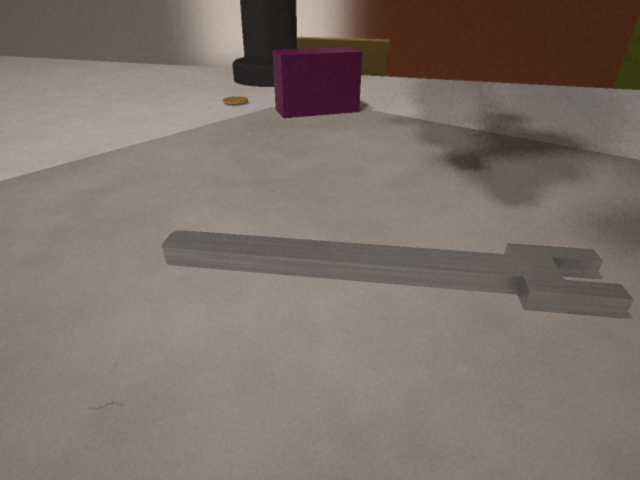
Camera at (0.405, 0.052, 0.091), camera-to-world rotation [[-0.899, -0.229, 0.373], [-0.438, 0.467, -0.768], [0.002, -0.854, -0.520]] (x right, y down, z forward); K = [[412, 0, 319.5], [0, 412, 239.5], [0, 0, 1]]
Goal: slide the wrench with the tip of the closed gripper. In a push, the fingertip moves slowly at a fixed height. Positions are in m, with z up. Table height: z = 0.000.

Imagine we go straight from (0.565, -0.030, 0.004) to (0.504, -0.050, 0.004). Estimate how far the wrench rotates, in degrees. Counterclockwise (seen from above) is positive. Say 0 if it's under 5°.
0

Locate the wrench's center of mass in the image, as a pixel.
(395, 264)
